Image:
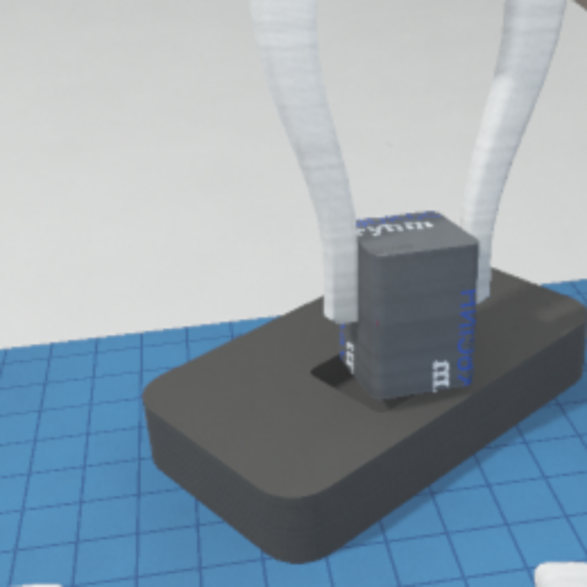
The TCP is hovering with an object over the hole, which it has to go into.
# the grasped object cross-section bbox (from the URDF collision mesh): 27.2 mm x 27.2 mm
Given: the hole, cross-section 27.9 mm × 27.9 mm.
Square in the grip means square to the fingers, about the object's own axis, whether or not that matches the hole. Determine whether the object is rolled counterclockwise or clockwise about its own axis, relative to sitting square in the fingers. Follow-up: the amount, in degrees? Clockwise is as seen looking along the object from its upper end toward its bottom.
0°

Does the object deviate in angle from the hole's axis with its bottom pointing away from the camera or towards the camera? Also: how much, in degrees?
towards, 6°

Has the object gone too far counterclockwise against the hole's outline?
No

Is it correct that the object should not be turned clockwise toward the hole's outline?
Yes

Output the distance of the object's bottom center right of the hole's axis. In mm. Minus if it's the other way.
+6

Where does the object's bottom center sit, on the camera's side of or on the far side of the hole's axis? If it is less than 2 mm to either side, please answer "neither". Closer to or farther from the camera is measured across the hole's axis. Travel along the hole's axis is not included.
camera's side

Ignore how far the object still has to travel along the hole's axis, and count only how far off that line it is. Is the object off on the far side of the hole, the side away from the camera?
No

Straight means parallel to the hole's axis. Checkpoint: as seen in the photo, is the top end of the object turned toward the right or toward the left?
right

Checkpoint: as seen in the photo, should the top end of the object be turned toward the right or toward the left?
left
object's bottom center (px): (404, 368)
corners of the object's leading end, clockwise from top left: (337, 354), (432, 339), (476, 384), (373, 401)
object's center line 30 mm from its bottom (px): (406, 259)
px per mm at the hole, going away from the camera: 2.1
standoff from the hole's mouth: 3 mm
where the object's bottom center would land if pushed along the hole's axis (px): (404, 377)
